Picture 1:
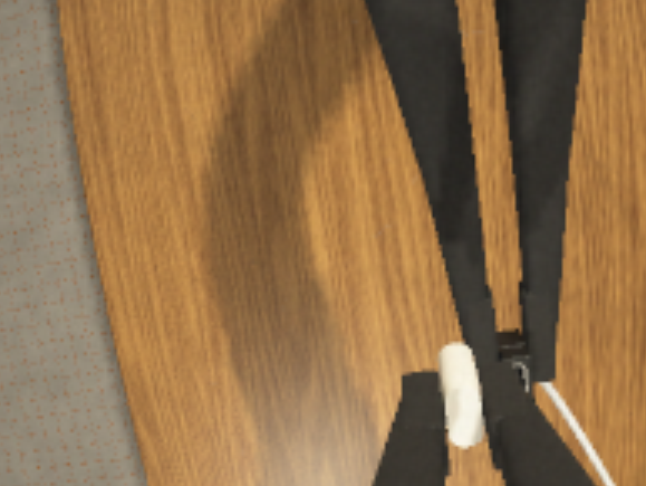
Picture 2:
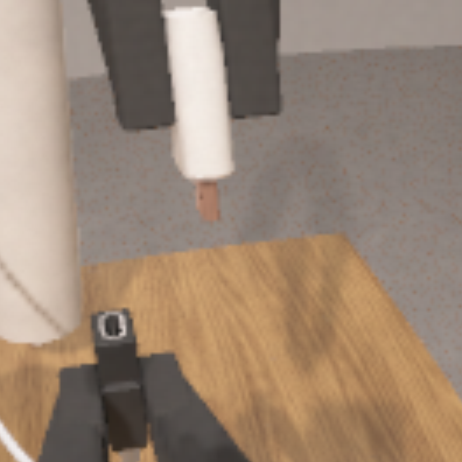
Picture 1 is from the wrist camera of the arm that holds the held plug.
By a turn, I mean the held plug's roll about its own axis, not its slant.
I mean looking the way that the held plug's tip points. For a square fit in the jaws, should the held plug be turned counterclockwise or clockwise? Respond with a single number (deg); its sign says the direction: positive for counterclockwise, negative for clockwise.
0

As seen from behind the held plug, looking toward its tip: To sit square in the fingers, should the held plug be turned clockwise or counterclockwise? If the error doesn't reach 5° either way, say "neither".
neither
